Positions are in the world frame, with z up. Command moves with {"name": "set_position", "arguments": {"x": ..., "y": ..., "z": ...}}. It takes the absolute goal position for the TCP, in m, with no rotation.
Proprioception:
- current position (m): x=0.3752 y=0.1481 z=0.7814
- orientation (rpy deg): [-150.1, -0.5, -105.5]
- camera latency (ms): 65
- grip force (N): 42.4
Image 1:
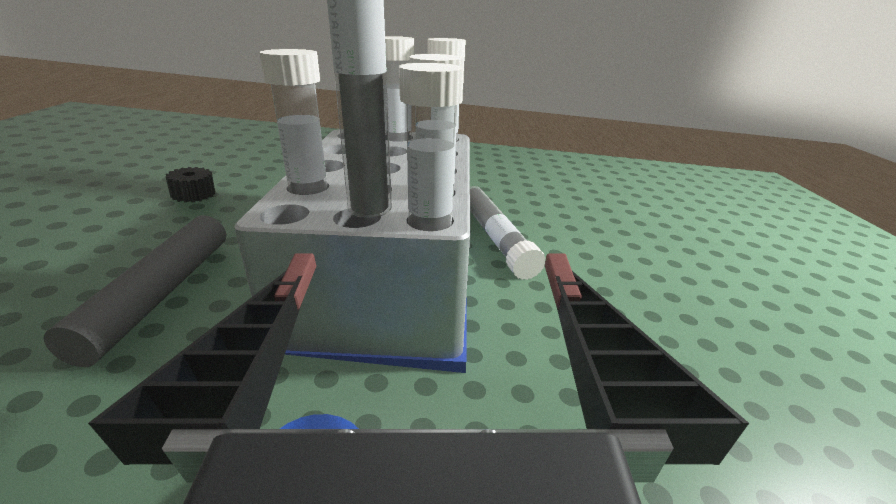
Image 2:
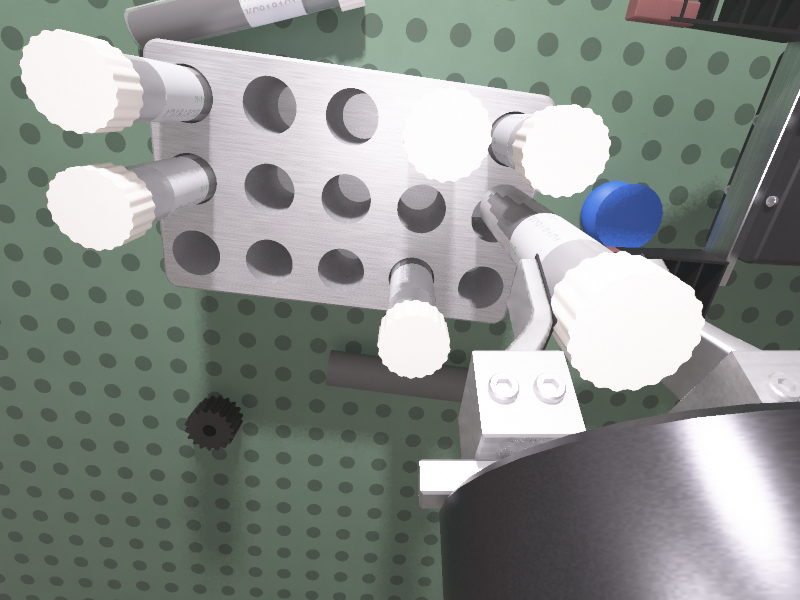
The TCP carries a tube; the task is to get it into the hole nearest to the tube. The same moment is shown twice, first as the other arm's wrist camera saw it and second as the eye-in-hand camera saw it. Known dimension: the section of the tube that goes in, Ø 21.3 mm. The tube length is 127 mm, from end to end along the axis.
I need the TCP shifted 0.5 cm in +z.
{"name": "set_position", "arguments": {"x": 0.3752, "y": 0.1481, "z": 0.7864}}
